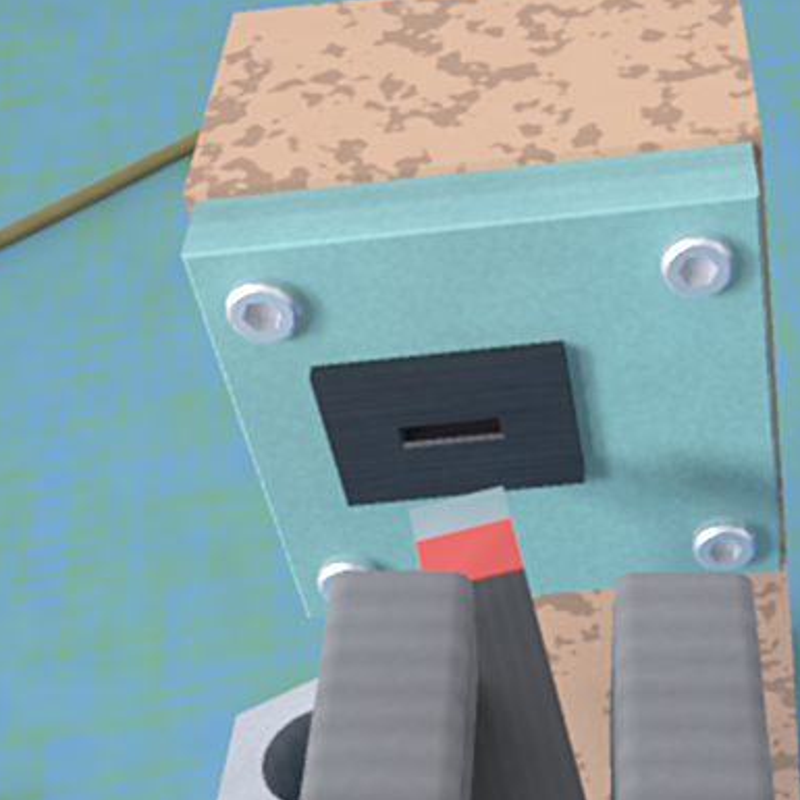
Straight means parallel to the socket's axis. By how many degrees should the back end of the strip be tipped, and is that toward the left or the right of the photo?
11°, toward the left.
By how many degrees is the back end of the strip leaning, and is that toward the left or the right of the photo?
11°, toward the right.
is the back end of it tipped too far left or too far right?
right
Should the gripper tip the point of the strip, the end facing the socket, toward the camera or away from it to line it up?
Toward the camera
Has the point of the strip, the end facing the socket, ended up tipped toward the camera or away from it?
Away from it
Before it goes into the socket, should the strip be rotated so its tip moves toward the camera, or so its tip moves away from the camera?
It should be rotated so its tip moves toward the camera.
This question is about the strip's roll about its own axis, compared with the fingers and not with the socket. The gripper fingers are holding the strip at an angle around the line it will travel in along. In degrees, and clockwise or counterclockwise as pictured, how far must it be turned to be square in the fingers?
9 degrees, clockwise
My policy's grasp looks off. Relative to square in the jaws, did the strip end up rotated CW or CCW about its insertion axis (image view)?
CCW
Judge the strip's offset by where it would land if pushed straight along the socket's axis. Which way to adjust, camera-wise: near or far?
Far.
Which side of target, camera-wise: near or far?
Near.
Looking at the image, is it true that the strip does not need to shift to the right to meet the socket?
Yes
